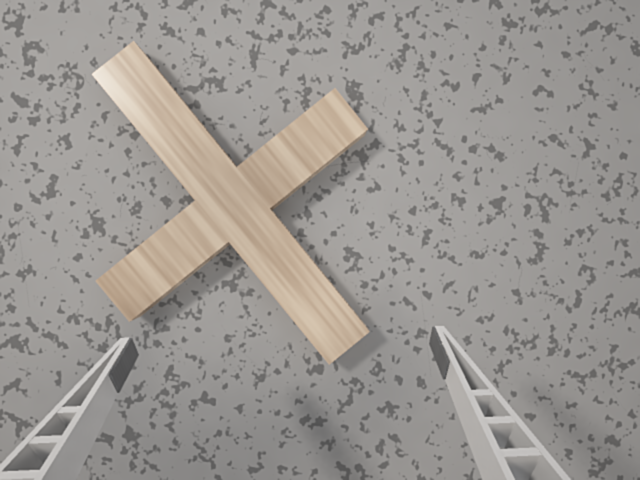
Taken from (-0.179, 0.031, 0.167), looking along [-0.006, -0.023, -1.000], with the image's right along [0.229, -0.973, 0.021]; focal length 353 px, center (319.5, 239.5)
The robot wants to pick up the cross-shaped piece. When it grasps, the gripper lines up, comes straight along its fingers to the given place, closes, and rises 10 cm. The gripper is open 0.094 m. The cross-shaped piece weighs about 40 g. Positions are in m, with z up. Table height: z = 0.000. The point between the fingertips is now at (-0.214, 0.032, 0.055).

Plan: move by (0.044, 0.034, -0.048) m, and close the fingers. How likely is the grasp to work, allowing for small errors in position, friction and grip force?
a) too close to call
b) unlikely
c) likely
c

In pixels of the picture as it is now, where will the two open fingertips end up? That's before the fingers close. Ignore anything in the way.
(136, 199) and (344, 193)

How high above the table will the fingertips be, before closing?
0.006 m

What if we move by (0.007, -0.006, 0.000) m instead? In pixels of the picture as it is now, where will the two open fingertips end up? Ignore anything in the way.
(158, 327) and (452, 316)
